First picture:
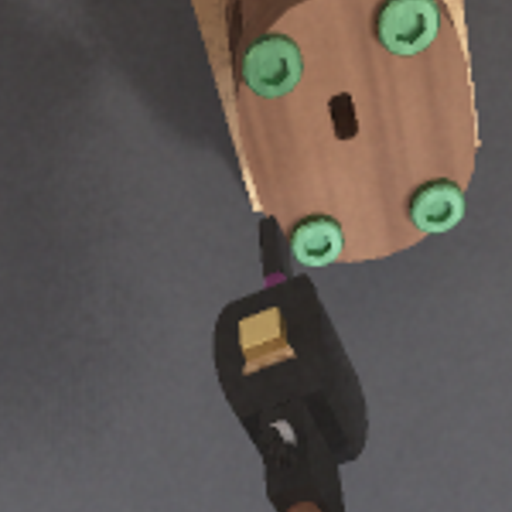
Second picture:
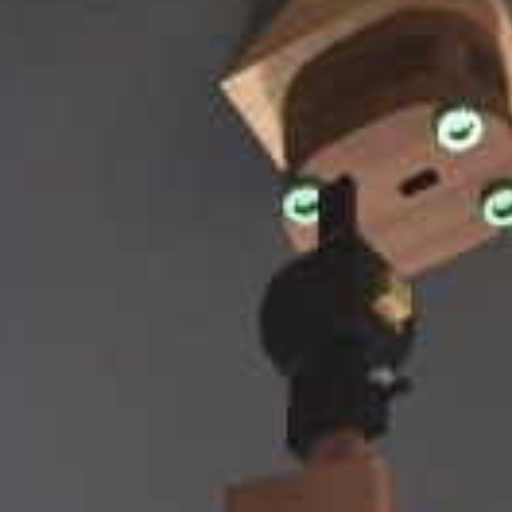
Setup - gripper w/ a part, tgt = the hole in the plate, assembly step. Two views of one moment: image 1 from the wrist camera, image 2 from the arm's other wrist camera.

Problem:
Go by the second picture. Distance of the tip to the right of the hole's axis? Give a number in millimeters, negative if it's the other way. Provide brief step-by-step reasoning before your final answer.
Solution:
Tip at (337, 186), hole at (418, 183)
Gap along the axis ≈ 7.2 mm
Pushed straight in, it lands at (334, 151)
Its miss has a component of 79.9 px to the left
Scale that way ≈ 7.61 px/mm
Offset = 79.9 / 7.61 = 10.5 mm
Answer: -10.5
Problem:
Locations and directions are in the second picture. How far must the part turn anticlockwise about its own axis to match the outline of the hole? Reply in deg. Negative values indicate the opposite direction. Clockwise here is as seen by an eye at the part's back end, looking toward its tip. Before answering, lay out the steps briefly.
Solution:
Across its tip, its midline runs from (321, 196) to (353, 176)
Matched to the hole, that would run from (319, 194) to (355, 178)
So it's rolled about 8° anticlockwise
Answer: -8
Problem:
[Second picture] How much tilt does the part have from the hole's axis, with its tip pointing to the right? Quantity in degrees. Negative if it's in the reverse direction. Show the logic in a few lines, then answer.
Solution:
Tip at (337, 186)
30 mm back along its center line: (337, 355)
If it were straight, that would be at (350, 352)
The difference has a component of 13.6 px to the left
At about 8.81 px/mm, that's 13.6 / 8.81 = 1.5 mm
Its back end leans asin(1.5 / 30) = 3° that way, so its tip points to the right
Answer: 3
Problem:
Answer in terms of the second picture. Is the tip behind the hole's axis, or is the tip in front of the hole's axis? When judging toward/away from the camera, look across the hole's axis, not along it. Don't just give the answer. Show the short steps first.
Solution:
The second picture: tip at (337, 186), hole at (418, 183)
The first picture: tip at (273, 233), hole at (343, 117)
Let g be the gap along the axis, d the offset away from the second picture's camera, and s the offset to the right in the second picture
s ≈ -10.5 mm
In the second picture it looks -1.4 mm out along the axis: 0.62 g + 0.79 d + 0.04 s = -1.4
In the first picture it looks -10.4 mm across the axis (right is positive): 0.92 d + 0.39 s = -10.4
Solving: g = 7.2 mm, d = -6.9 mm
Answer: in front
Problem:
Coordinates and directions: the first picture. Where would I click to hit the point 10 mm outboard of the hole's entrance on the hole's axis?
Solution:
(354, 166)
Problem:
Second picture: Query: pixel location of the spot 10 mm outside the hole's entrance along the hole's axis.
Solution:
(425, 232)
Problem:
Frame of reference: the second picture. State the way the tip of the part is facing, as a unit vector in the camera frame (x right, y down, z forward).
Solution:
[0.03, -0.80, 0.60]
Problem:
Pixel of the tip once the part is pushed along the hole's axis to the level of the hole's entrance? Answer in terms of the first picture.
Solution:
(268, 198)
